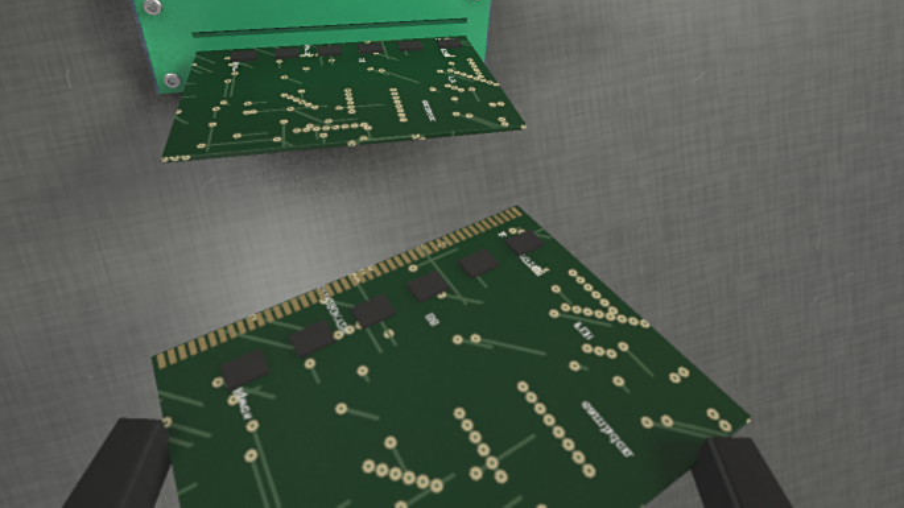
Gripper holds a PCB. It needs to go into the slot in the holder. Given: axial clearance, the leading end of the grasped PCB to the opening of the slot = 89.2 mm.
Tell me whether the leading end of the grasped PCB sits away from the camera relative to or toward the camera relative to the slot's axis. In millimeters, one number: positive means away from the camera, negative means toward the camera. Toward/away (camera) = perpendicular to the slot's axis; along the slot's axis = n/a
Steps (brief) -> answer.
Leading end at [361, 271], slot at [335, 27]
Gap along the axis ≈ 89.2 mm
Pushed straight in, it lands at [335, 94]
Its miss has a component of 66.3 px away from the camera
Scale that way ≈ 2.57 px/mm
Offset = 66.3 / 2.57 = 25.8 mm
Final answer: 25.8

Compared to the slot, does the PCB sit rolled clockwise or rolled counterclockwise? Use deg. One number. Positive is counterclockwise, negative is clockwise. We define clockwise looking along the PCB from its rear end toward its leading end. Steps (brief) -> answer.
Across its leading end, its midline runs from [164, 353] to [509, 209]
Matched to the slot, that would run from [162, 350] to [509, 212]
So it's rolled about 1° counterclockwise
Final answer: 1

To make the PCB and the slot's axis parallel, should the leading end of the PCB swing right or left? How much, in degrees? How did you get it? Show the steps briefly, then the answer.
Leading end at [361, 271]
50 mm back along its center line: [483, 459]
If it were straight, that would be at [394, 495]
The difference has a component of 94.8 px right
At about 5.93 px/mm, that's 94.8 / 5.93 = 16.0 mm
Its rear end leans asin(16.0 / 50) = 19° that way, so its leading end points left
Final answer: Right, 19°
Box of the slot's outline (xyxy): [197, 18, 462, 37]
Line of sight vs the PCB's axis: 51°
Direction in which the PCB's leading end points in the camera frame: [-0.50, -0.50, 0.71]
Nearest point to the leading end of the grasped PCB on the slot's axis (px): [365, 184]
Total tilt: 19°
